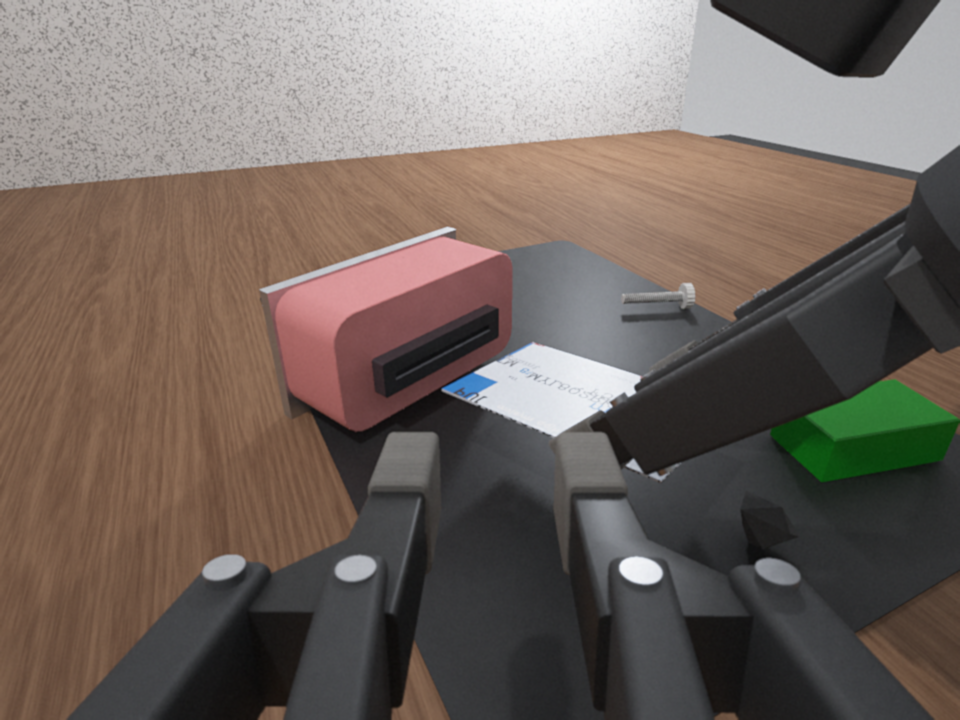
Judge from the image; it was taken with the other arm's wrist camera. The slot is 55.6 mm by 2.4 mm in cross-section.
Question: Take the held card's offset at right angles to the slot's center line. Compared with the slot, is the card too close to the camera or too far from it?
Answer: Too close
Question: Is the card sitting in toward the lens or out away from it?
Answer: in
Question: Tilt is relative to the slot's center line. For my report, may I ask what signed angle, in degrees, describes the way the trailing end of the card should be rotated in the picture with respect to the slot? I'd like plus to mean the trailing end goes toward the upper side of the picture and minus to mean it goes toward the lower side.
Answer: -2°
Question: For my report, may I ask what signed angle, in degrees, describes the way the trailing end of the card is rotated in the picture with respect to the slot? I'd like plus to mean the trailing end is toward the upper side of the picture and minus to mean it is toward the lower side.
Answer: +2°
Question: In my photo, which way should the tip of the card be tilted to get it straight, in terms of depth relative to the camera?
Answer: Toward the camera
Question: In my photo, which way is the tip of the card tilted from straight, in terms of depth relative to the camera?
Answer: Away from the camera
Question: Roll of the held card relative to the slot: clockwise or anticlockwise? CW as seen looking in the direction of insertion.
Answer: Clockwise
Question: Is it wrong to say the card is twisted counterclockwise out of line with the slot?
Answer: Yes
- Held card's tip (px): (490, 364)
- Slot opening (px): (446, 349)
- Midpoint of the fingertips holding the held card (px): (623, 418)
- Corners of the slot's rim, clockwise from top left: (396, 372), (489, 324), (489, 329), (396, 378)
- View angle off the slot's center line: 51 deg
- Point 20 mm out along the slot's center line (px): (482, 364)
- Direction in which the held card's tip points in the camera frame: [-0.75, -0.27, 0.61]
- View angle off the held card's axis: 54 deg
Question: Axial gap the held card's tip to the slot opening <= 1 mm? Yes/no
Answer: No
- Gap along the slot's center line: 24.5 mm
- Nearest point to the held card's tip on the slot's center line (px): (491, 368)
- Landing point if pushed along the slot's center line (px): (445, 346)
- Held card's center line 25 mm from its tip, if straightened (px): (542, 386)
